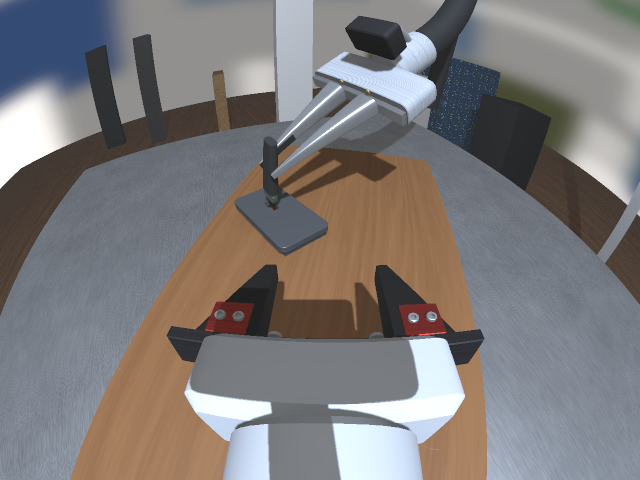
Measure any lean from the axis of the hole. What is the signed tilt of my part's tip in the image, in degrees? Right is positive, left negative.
-3°

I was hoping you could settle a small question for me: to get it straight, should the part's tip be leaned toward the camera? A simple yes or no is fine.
Yes
